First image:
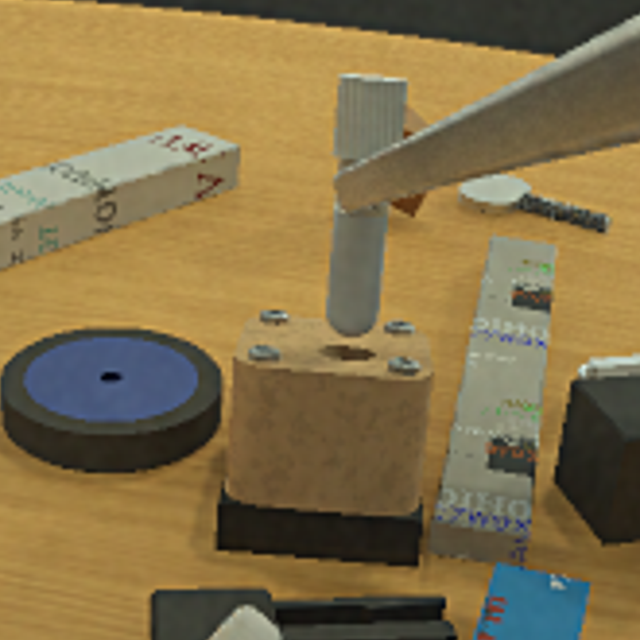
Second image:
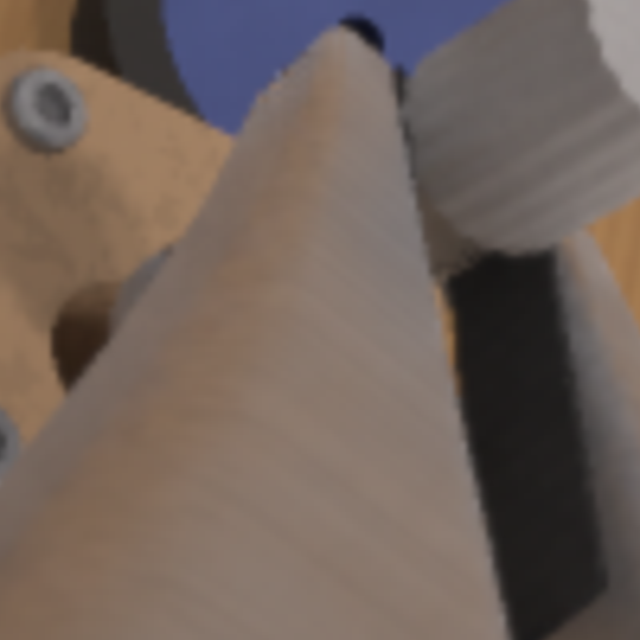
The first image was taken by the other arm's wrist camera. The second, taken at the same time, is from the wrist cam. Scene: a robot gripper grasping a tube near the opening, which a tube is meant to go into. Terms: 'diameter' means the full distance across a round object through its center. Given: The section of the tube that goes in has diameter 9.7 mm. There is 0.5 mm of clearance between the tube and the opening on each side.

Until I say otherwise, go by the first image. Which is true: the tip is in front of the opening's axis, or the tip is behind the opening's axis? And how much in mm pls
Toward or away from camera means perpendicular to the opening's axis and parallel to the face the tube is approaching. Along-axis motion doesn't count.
0.0 mm
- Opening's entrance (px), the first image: (346, 352)
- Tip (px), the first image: (350, 336)
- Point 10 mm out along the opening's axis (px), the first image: (351, 299)
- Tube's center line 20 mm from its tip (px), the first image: (359, 228)
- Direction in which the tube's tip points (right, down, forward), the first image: [-0.09, 0.94, 0.33]
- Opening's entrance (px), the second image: (122, 358)
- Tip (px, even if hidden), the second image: (148, 348)
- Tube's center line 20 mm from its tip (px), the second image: (341, 237)
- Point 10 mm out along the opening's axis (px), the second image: (211, 308)
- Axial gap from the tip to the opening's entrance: 3.1 mm
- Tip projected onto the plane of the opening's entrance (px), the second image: (121, 363)
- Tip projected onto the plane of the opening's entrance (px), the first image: (348, 353)
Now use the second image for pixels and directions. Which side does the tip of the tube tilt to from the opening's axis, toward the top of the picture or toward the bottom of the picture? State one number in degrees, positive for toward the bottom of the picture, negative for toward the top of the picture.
0
